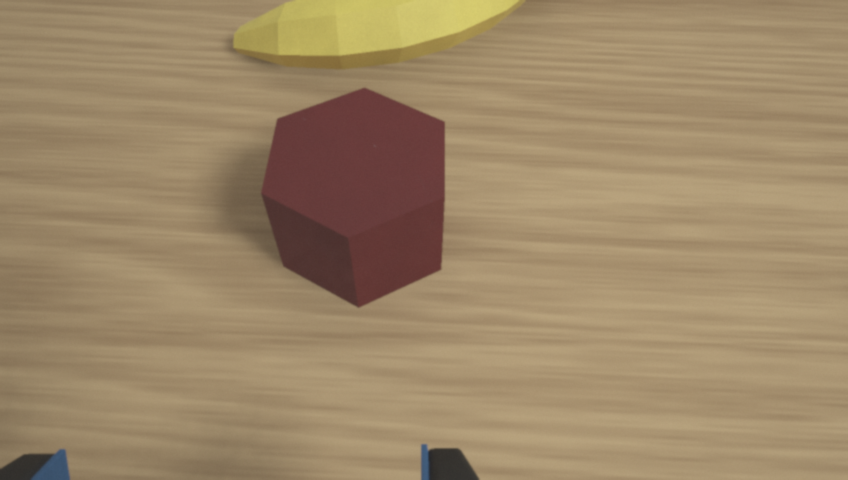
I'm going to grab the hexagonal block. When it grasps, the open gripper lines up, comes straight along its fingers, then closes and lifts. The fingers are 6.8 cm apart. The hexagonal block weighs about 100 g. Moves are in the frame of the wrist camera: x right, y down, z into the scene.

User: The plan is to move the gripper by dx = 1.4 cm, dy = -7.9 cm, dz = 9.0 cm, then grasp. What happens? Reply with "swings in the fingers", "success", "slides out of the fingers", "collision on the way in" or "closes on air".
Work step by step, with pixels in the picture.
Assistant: Open fingertips: (257, 137) and (462, 135)
Their height above the table: 4.2 cm
Way in: clear.
The fingers overlap it by 0.6 cm from their tips.
Width at the pads: 5.6 cm
Once gripped, the pads press on it head-on.
Weight: about 100 g
Center of mass: (361, 196)
The pads can hold that.
Answer: success

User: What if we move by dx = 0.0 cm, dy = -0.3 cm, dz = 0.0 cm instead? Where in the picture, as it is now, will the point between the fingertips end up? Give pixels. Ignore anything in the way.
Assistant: (246, 454)

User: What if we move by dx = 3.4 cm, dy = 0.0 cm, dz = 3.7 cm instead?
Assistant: (423, 419)

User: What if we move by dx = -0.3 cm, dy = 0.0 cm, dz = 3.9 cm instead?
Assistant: (274, 417)
